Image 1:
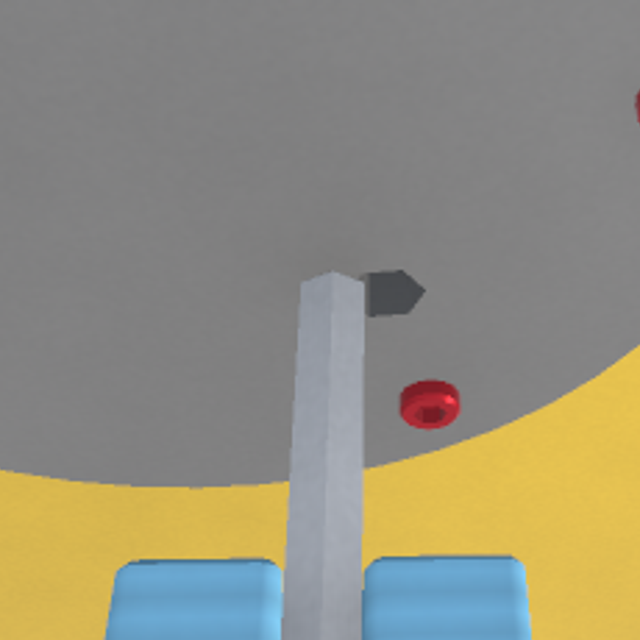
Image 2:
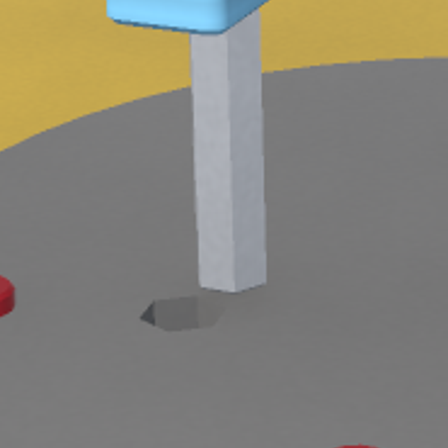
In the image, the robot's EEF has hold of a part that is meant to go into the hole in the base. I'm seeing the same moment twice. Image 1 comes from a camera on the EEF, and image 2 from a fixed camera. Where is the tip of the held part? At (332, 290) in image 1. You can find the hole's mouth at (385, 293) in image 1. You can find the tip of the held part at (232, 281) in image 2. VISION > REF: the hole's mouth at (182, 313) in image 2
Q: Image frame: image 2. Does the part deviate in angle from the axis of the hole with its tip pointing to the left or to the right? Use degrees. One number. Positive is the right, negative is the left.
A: 0
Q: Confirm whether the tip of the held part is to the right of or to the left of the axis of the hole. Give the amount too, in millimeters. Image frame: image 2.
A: 4 mm right
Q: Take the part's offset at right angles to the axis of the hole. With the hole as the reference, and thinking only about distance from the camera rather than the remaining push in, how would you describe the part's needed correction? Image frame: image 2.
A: Closer to the camera
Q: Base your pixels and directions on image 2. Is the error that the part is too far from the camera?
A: Yes
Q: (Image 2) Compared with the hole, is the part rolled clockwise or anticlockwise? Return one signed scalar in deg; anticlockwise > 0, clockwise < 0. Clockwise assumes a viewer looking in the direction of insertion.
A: 22
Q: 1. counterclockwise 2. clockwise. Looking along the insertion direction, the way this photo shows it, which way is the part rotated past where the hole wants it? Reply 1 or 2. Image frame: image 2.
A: 1
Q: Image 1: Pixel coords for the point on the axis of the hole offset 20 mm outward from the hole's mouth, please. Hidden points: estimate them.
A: (388, 553)
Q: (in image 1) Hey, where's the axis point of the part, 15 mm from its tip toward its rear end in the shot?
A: (326, 480)
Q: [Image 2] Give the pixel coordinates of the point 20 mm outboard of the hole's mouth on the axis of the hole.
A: (172, 42)
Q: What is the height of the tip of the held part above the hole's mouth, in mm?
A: 1
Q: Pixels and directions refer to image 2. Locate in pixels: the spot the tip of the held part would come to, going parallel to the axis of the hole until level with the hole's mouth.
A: (232, 295)
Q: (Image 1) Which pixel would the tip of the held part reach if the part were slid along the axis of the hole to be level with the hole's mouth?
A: (332, 278)
